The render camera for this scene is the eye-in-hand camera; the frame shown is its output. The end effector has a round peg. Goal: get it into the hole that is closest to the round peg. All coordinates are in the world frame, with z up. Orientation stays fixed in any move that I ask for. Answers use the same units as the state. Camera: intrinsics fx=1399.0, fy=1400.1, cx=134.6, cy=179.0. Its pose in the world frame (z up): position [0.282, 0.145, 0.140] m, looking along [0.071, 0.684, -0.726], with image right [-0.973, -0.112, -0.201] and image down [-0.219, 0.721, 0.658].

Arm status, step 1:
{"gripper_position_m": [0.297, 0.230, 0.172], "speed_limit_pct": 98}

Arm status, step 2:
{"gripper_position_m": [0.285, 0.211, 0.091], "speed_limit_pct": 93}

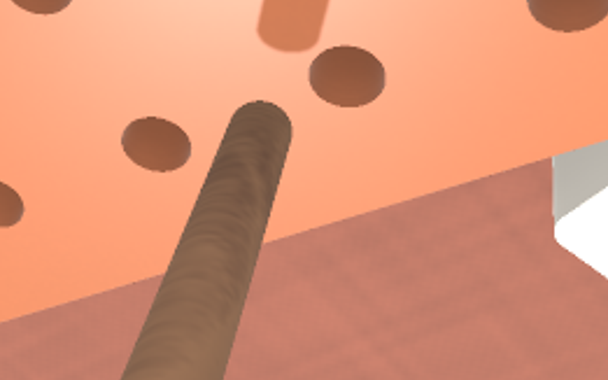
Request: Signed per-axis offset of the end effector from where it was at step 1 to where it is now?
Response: [-0.012, -0.019, -0.081]

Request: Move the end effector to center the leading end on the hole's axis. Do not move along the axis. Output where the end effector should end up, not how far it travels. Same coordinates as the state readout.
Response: [0.278, 0.210, 0.091]
